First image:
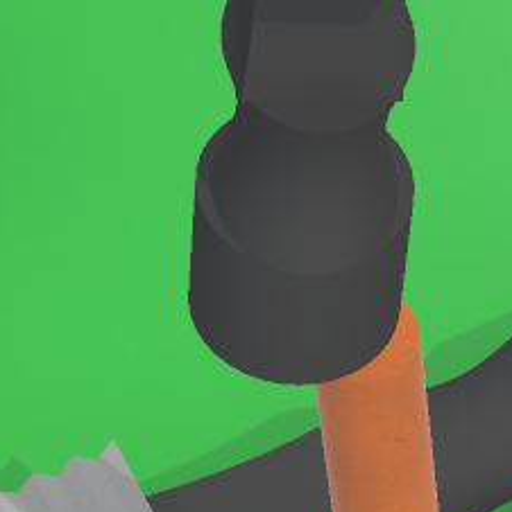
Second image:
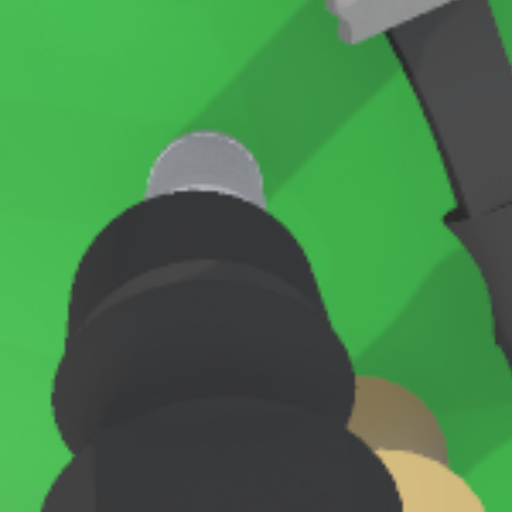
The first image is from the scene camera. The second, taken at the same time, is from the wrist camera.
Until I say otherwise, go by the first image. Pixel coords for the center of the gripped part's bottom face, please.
[294, 301]

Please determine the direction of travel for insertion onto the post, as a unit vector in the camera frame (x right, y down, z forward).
[0.06, 0.50, 0.86]

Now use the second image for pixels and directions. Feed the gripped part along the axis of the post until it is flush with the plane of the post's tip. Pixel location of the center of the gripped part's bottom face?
[195, 291]

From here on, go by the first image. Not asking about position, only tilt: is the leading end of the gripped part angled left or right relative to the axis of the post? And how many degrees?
Left, 8°

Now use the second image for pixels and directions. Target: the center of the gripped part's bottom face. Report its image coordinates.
[194, 308]

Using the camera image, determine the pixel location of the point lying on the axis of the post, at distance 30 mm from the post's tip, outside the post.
[191, 461]

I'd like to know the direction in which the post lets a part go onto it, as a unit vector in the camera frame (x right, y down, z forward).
[-0.04, -0.15, 0.99]

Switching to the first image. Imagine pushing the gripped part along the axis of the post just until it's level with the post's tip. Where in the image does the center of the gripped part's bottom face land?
[299, 340]

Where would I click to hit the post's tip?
[364, 336]

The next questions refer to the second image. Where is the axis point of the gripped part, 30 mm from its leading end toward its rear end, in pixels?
[212, 454]

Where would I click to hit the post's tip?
[196, 362]

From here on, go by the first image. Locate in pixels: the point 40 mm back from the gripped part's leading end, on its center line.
[317, 50]

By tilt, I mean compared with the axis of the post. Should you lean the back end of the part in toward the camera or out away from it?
toward

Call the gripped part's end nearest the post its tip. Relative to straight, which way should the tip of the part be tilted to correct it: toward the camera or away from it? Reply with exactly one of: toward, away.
away

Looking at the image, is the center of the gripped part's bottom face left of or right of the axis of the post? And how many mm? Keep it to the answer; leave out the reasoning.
Left, 6.7 mm

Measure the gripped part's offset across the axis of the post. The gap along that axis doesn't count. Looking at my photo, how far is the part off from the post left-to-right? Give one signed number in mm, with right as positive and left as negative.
-6.7 mm

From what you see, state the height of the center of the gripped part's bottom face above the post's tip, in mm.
7.3 mm
